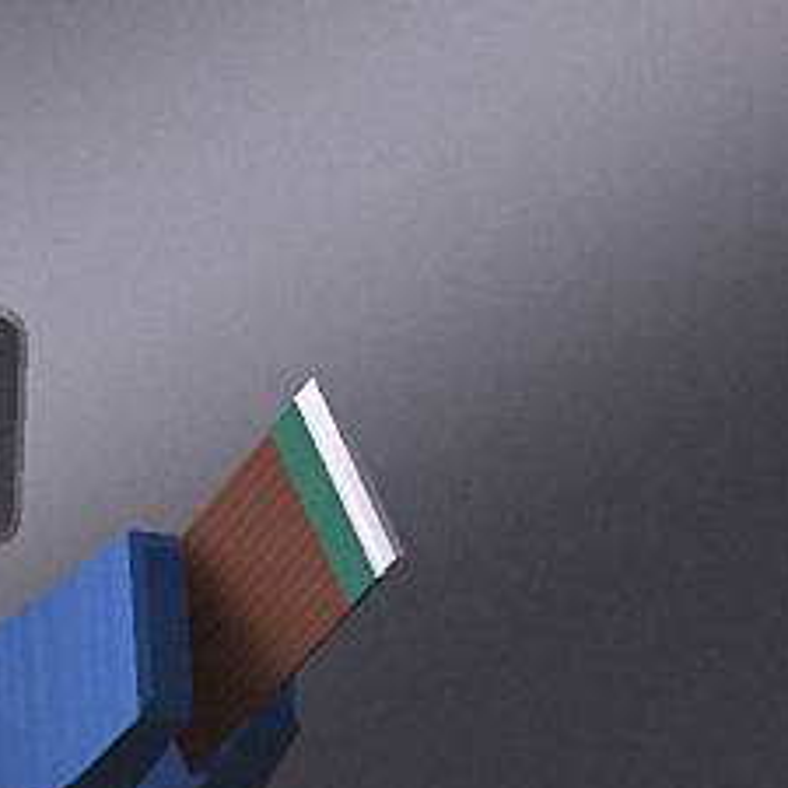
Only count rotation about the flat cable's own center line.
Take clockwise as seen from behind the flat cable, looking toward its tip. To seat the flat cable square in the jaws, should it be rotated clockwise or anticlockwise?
Anticlockwise

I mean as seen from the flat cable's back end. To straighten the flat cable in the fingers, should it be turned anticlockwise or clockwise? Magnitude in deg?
Anticlockwise, 21.6°
